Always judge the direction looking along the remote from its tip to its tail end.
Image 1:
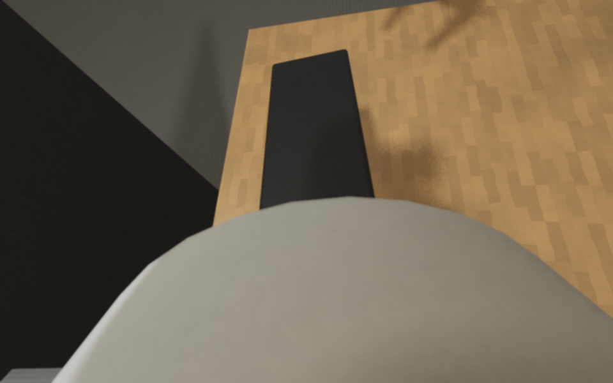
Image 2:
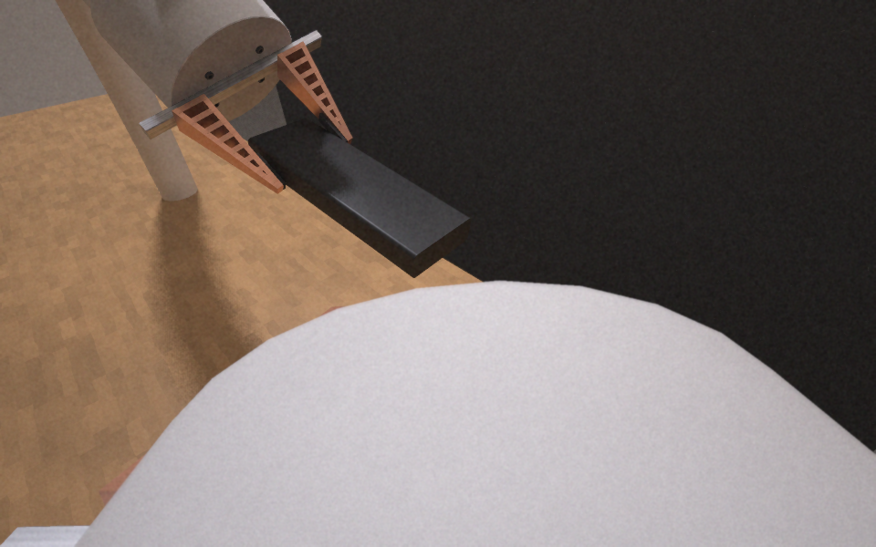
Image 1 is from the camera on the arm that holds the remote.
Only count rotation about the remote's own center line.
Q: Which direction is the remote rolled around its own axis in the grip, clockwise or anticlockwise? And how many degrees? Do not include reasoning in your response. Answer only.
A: Clockwise, 12 degrees
